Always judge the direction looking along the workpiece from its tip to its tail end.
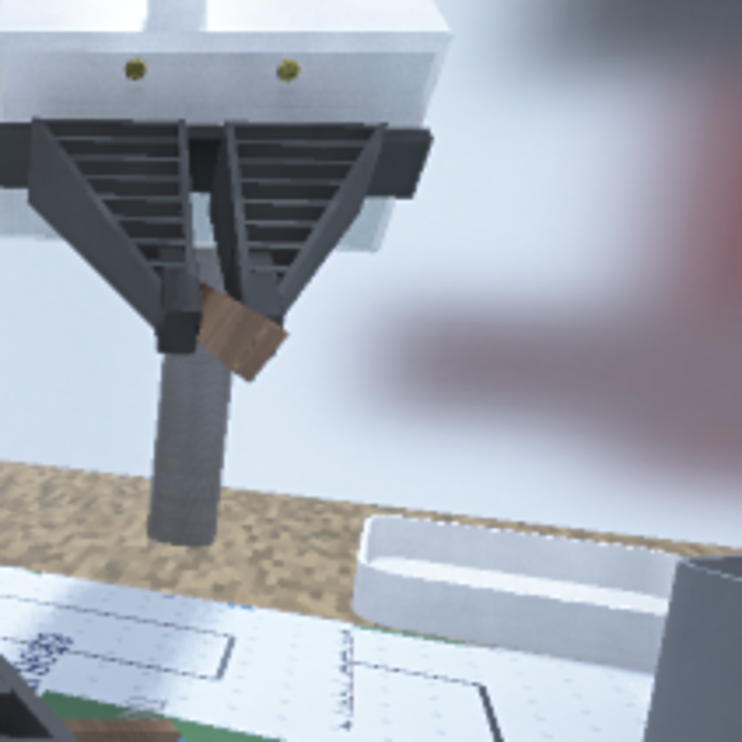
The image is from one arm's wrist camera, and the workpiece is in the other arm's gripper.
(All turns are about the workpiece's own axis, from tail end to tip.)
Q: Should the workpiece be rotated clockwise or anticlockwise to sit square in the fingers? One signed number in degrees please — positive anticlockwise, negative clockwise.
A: 31

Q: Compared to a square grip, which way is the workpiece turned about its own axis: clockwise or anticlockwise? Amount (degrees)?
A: Clockwise, 31°
